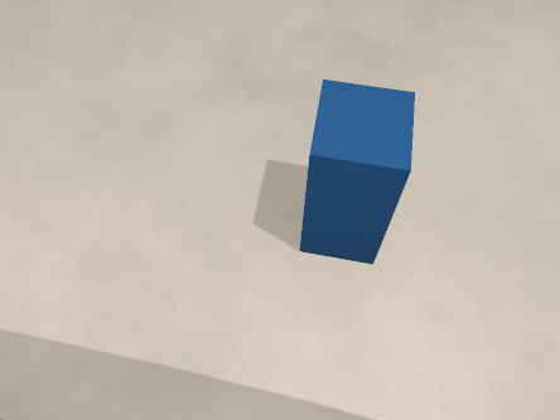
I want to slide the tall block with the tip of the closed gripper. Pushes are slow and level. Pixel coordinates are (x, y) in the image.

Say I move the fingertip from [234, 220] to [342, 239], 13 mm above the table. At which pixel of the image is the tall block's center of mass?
[350, 181]

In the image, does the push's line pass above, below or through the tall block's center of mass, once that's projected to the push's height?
Below it

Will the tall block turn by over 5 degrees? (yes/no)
yes
